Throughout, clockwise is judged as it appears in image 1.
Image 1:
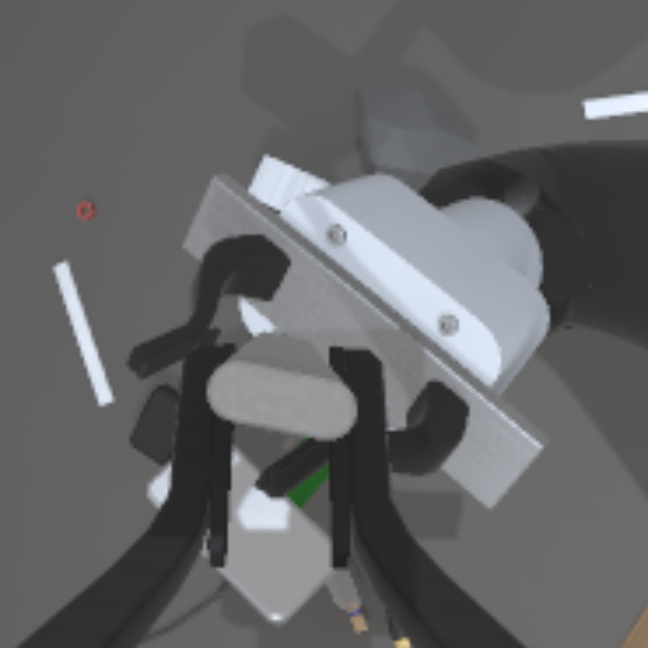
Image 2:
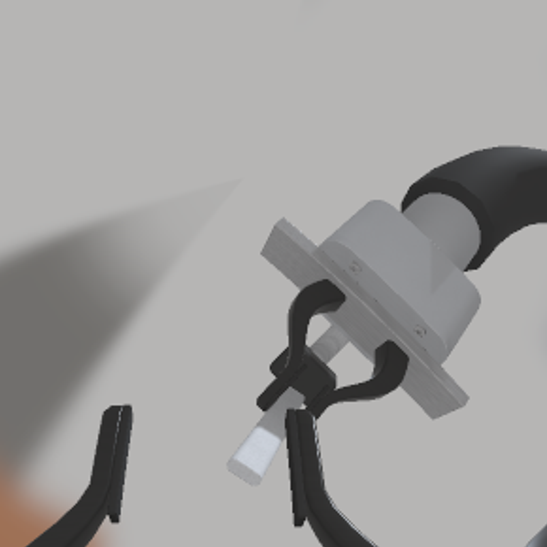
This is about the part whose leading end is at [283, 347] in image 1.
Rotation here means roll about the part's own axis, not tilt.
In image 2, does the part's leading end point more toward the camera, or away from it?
toward
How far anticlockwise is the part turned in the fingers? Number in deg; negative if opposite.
-10
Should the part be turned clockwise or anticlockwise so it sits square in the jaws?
anticlockwise
